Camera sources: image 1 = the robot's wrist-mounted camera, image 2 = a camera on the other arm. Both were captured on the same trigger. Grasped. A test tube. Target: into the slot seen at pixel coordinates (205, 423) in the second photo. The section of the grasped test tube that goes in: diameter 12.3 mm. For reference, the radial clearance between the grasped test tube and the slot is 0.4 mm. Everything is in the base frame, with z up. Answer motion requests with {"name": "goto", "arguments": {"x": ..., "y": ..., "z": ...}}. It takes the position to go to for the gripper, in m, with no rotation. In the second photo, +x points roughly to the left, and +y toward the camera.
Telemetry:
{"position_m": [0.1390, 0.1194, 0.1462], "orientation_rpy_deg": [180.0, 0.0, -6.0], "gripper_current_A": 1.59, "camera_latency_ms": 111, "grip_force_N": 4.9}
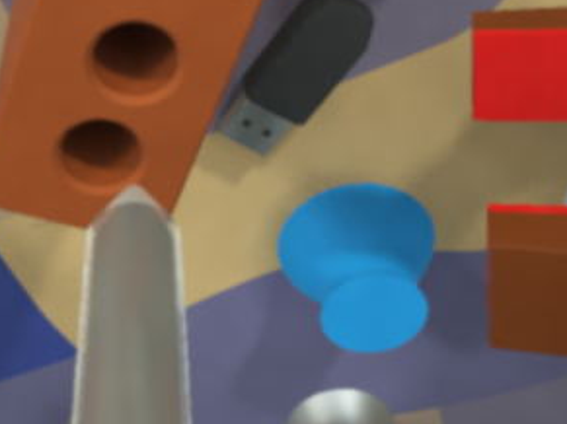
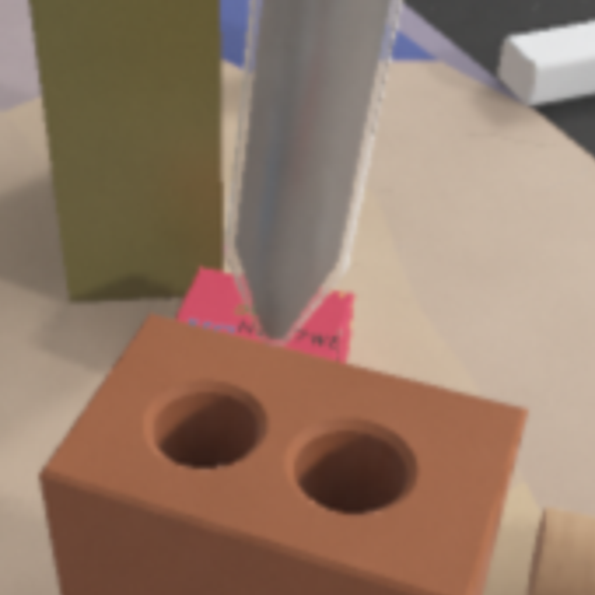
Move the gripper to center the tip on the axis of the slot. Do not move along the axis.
{"name": "goto", "arguments": {"x": 0.1465, "y": 0.1132, "z": 0.1462}}
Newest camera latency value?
111 ms
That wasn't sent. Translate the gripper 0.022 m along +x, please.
{"name": "goto", "arguments": {"x": 0.1610, "y": 0.1194, "z": 0.1462}}
